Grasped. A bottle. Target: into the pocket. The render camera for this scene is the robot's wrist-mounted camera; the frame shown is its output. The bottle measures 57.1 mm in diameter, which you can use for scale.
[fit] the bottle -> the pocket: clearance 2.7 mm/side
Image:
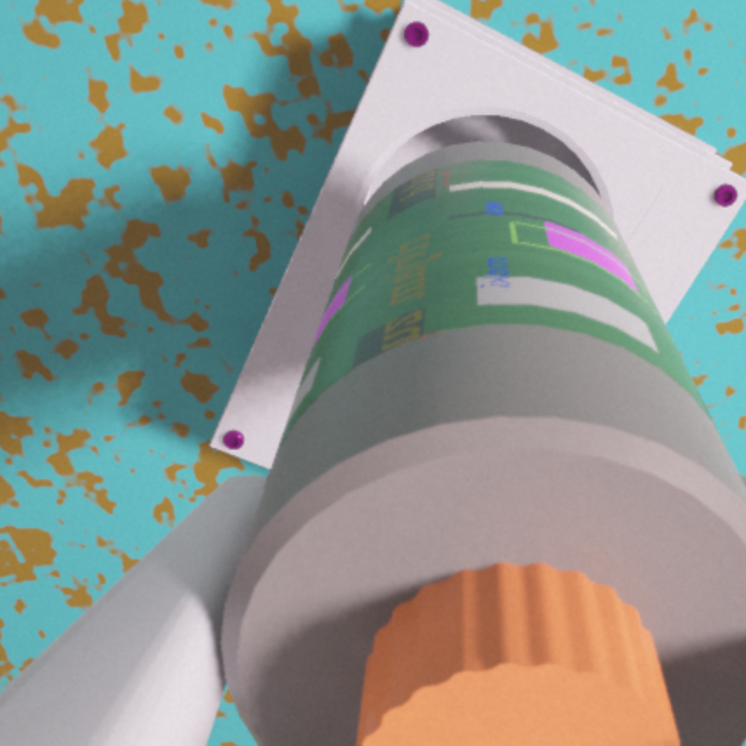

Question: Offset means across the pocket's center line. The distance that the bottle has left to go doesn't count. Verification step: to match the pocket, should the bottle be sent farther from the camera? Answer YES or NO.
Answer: YES
